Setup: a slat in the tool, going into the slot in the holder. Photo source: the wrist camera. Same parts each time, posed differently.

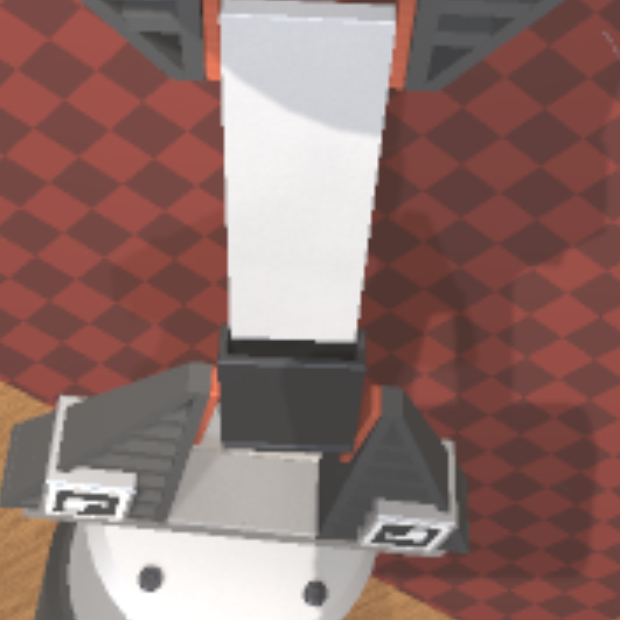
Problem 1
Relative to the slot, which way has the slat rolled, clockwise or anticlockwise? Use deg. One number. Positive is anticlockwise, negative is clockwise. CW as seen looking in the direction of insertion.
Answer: 0
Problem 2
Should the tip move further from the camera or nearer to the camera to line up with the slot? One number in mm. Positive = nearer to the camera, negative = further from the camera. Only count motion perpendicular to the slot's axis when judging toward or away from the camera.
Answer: 0
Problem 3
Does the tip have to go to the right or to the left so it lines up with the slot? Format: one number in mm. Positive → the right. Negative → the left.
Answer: 0
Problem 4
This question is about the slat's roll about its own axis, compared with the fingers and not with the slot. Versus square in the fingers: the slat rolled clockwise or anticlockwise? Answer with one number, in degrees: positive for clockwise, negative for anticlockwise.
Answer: 0
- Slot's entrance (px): (292, 345)

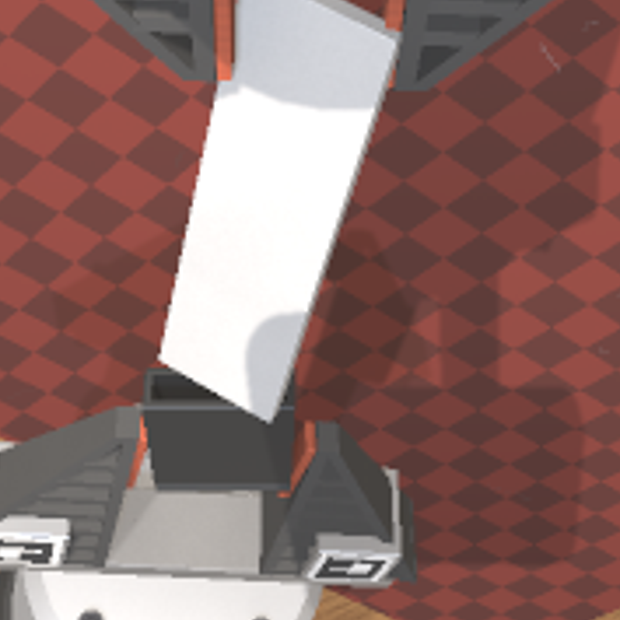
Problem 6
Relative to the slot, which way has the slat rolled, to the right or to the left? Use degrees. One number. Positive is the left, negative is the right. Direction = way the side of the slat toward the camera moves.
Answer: 29
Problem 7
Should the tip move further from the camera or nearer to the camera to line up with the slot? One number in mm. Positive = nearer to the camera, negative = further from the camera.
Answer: -3
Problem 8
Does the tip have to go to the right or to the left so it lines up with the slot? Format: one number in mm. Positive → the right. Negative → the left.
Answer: 0
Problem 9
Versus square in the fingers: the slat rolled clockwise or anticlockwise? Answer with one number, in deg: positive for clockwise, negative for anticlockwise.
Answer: 26
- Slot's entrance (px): (219, 387)

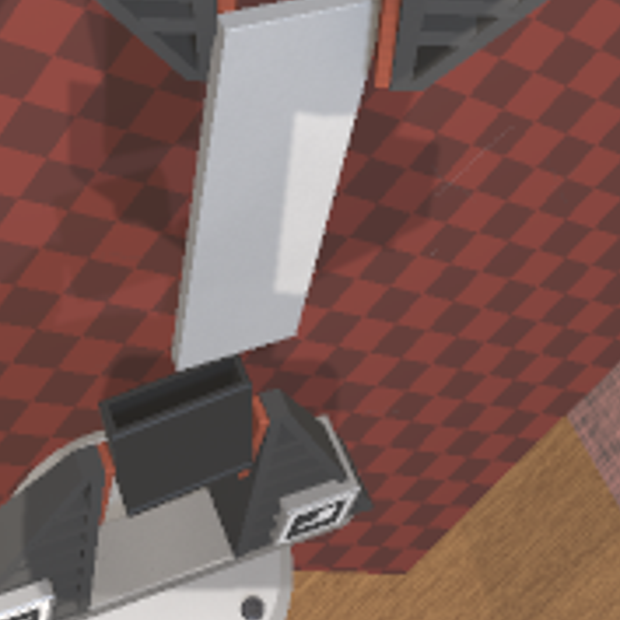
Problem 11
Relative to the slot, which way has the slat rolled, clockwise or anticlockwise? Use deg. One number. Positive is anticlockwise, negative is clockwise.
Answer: -1
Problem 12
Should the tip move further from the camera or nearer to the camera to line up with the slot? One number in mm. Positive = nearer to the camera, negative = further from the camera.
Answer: 2
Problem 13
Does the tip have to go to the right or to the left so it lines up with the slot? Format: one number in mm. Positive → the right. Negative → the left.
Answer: -10
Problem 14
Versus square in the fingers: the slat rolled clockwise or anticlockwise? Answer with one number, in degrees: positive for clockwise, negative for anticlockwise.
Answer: -24
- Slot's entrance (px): (175, 392)
